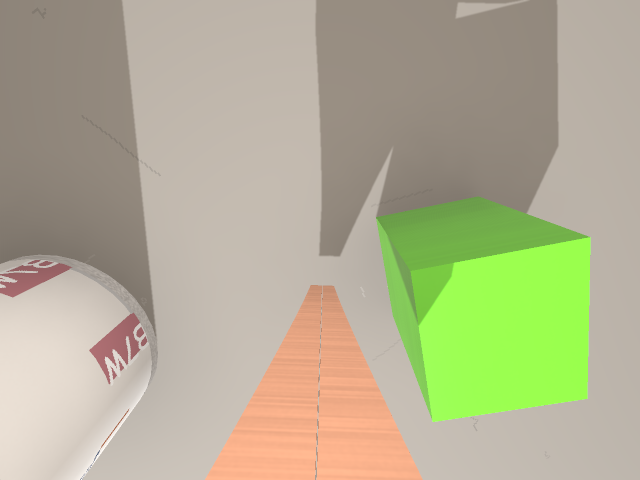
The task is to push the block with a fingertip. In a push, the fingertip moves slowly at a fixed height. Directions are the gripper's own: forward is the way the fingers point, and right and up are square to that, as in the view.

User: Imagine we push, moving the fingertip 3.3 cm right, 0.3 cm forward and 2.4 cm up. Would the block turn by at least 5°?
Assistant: Yes.

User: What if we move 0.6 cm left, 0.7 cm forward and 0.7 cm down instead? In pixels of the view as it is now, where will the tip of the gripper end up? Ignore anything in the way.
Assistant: [303, 305]

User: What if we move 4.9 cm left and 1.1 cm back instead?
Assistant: [156, 315]
